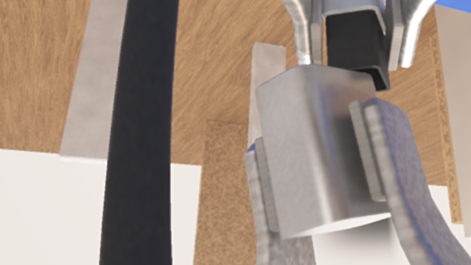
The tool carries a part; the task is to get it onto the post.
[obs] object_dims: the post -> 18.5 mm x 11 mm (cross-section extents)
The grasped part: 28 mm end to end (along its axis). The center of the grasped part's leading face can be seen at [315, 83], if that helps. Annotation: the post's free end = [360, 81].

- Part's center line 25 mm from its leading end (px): [343, 208]
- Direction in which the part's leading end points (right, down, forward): [-0.23, -0.89, 0.39]
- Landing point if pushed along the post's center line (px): [314, 73]

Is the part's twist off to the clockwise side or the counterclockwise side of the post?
counterclockwise

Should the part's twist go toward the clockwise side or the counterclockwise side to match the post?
clockwise

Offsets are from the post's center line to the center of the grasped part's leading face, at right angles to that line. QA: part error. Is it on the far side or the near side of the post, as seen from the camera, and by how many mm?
Near side, 7 mm

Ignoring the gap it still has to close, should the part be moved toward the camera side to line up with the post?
No

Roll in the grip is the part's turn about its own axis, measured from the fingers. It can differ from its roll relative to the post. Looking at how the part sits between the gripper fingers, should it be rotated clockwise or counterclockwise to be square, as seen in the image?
Clockwise

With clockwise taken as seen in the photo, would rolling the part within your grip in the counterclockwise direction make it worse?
Yes

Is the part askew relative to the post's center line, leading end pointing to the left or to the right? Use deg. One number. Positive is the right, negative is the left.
-10

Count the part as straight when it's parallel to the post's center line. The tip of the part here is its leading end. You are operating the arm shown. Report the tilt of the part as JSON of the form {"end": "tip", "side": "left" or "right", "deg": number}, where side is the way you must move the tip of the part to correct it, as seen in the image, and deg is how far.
{"end": "tip", "side": "right", "deg": 10}
